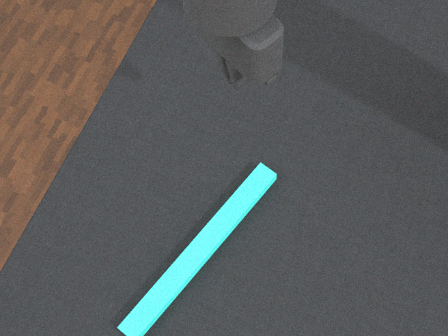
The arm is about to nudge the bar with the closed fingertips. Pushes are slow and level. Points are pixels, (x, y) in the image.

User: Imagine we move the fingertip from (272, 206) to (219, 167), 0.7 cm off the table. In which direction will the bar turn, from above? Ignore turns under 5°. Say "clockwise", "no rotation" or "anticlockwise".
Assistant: anticlockwise
